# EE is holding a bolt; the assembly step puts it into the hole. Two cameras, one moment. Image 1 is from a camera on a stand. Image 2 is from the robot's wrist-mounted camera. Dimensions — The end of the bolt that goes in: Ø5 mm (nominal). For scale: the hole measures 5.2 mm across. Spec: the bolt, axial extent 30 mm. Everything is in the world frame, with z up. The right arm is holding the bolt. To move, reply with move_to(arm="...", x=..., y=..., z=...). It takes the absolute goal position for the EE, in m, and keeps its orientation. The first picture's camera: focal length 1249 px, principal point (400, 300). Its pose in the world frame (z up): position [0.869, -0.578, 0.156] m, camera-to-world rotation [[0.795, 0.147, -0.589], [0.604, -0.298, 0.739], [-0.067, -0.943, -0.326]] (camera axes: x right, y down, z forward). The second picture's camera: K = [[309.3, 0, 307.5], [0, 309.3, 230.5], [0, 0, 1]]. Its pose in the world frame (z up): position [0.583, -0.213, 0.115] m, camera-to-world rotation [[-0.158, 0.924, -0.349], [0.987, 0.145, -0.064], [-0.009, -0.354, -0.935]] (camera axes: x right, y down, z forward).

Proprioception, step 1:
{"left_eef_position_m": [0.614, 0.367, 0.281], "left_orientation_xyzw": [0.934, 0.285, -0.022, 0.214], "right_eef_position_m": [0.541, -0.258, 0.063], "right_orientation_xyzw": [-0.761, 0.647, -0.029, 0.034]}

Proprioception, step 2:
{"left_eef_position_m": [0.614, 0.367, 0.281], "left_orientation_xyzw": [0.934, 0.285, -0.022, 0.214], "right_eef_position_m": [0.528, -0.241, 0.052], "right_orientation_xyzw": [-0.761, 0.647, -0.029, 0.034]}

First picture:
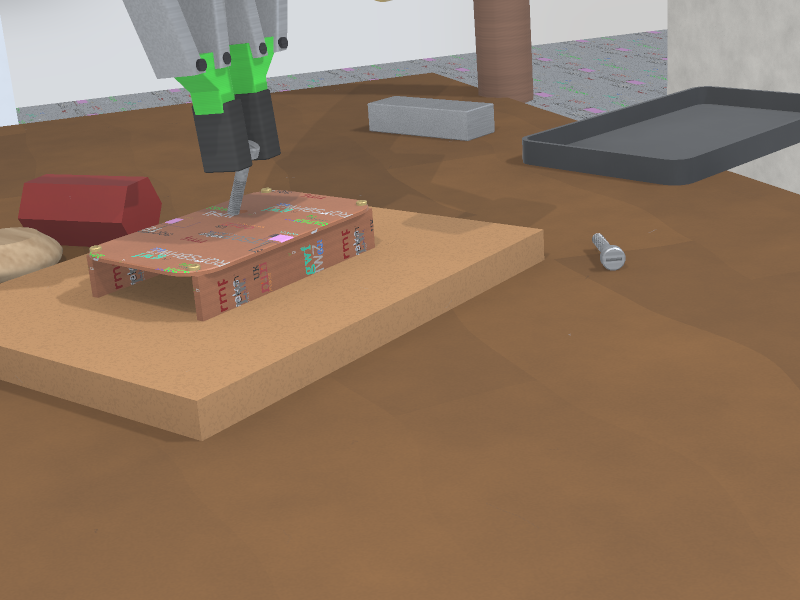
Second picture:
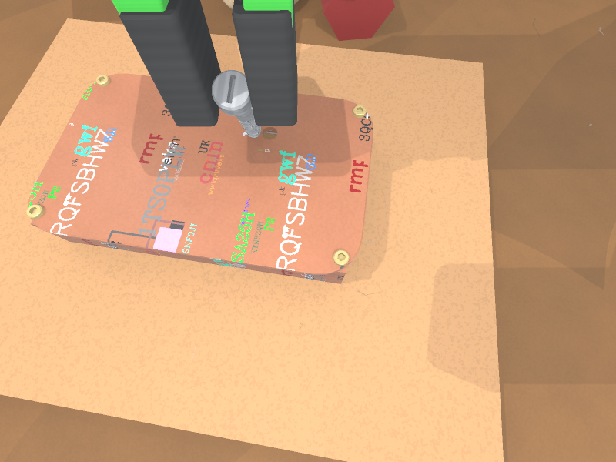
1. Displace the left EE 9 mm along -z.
move_to(arm="left", x=0.614, y=0.367, z=0.272)
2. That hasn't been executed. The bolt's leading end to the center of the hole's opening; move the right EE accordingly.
move_to(arm="right", x=0.528, y=-0.236, z=0.051)
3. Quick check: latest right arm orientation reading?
[-0.761, 0.647, -0.029, 0.034]
